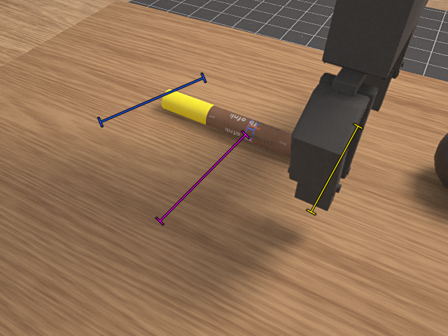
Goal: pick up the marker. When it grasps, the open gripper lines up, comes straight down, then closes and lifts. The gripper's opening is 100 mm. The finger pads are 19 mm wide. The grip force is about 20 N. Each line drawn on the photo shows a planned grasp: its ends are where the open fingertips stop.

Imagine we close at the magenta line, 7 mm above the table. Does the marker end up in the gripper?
No.
